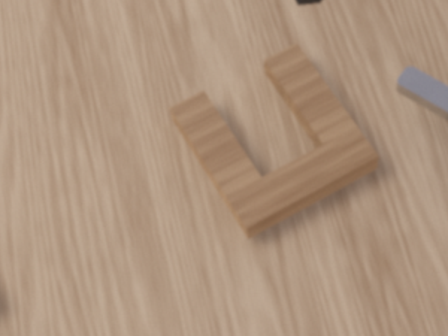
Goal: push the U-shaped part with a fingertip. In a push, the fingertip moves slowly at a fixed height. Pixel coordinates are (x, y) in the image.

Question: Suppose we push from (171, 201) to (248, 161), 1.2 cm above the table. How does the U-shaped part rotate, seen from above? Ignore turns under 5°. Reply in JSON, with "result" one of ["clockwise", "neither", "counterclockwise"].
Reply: {"result": "neither"}
